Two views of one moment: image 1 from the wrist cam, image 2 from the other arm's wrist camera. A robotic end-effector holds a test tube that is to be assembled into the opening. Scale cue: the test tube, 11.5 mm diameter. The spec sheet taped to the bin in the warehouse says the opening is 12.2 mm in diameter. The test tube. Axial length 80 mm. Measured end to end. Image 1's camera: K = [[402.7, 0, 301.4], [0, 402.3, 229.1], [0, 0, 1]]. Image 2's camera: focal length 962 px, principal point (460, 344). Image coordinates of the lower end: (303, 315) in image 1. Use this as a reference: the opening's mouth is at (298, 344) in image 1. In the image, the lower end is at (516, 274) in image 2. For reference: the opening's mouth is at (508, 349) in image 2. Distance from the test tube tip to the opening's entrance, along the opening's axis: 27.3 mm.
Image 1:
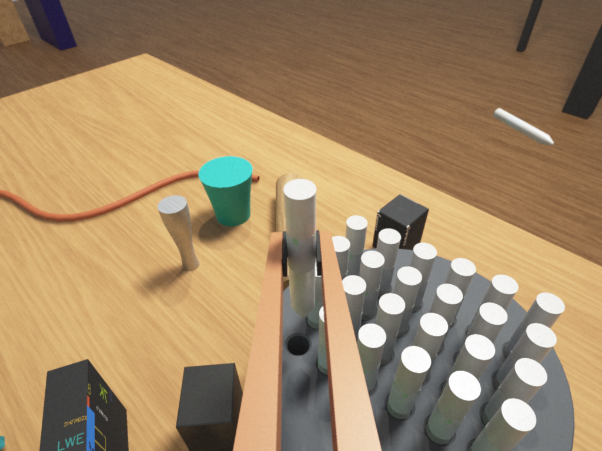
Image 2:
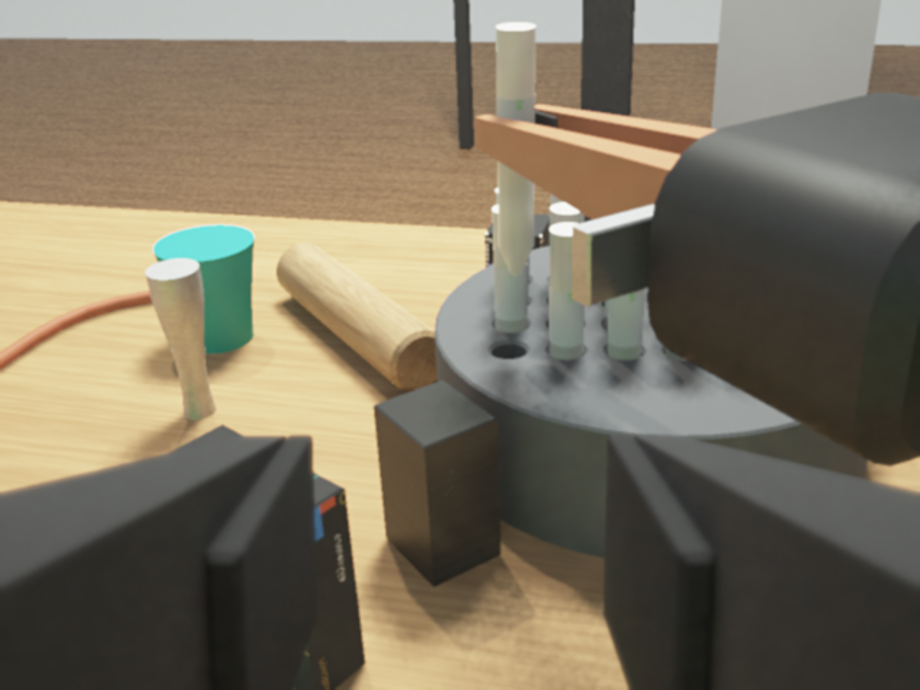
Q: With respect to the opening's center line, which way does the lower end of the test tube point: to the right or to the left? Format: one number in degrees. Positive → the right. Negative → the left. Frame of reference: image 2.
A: -1
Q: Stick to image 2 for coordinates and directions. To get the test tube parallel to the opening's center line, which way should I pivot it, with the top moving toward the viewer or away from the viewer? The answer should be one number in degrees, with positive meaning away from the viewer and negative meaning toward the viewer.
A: 1
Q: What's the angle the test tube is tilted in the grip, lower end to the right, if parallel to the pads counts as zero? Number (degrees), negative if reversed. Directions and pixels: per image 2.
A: 0
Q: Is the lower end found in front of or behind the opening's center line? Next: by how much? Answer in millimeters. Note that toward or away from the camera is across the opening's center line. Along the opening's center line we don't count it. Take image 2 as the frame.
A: behind, 1.2 mm
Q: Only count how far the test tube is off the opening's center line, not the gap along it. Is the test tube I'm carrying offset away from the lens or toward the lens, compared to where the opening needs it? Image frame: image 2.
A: It's offset away from the lens.
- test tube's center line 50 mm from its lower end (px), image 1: (301, 246)
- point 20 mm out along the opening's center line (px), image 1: (297, 323)
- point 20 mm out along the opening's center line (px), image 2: (507, 296)
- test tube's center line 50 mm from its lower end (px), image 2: (515, 126)
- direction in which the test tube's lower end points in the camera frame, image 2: [0.03, 0.88, 0.48]
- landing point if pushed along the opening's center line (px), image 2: (517, 347)
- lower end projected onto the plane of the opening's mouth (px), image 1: (303, 344)
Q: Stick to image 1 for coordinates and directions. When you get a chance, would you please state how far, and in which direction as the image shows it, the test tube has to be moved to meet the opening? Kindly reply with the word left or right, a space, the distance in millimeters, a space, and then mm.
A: left 3.0 mm
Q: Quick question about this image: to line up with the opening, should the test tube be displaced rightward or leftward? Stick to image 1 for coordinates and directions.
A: It should be displaced leftward.
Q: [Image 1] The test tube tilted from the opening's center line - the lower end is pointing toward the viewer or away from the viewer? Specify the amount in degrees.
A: away, 1°
